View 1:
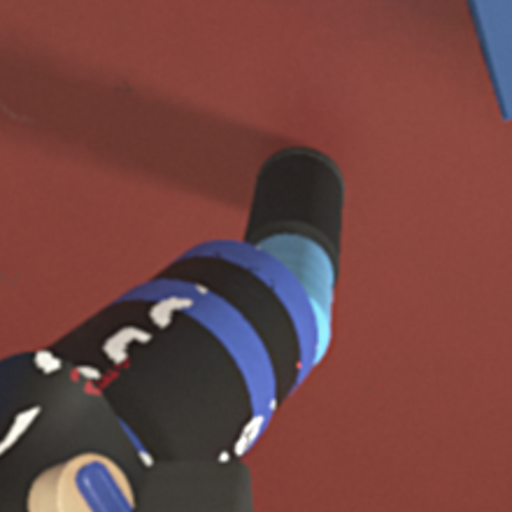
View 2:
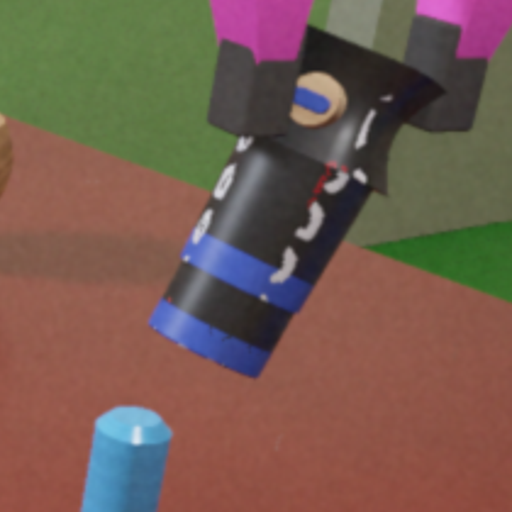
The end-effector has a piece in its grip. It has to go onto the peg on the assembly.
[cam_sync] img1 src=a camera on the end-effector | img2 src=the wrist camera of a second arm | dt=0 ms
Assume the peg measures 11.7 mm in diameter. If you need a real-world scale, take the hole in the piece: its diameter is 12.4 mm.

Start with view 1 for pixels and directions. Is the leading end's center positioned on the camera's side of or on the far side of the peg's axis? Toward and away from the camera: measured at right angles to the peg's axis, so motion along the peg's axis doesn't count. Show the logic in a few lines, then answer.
View 1: leading end at (241, 318), peg at (278, 340)
View 2: leading end at (202, 351), peg at (135, 416)
Let g be the gap along the axis, d the offset away from view 1's camera, and s the offset to the right in view 1
s ≈ -4.4 mm
In view 1 it looks -1.7 mm out along the axis: 0.47 g + 0.88 d + 0.03 s = -1.7
In view 2 it looks 11.1 mm out along the axis: 0.92 g + 0.36 d - 0.15 s = 11.1
Solving: g = 15.2 mm, d = -9.9 mm
=> Camera's side
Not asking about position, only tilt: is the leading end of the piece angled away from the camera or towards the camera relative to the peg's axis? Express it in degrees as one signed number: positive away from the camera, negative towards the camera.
-6
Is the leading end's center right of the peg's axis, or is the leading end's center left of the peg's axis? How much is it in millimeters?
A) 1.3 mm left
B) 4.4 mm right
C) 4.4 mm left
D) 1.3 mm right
C
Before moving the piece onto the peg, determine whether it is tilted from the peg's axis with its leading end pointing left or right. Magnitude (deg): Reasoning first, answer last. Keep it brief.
Leading end at (241, 318)
30 mm back along its center line: (69, 479)
If it were straight, that would be at (206, 485)
The difference has a component of 139.4 px left
At about 12.38 px/mm, that's 139.4 / 12.38 = 11.3 mm
Its tail end leans asin(11.3 / 30) = 22° that way, so its leading end points right
=> 22° right
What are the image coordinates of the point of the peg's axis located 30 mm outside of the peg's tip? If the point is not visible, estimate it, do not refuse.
(257, 487)
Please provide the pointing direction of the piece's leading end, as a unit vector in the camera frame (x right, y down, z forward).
[0.37, -0.35, 0.86]
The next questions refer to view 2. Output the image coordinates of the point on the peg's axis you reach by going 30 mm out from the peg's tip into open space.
(168, 233)
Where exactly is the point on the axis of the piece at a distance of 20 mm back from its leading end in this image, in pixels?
(269, 228)
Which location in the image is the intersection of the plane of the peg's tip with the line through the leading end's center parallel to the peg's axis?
(184, 443)
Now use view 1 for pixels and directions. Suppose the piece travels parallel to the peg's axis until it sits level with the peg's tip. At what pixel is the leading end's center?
(253, 258)
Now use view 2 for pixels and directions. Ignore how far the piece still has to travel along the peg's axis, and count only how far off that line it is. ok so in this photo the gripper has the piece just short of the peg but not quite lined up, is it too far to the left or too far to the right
too far to the right
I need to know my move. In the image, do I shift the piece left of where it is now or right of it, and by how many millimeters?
Left of it, 7.9 mm
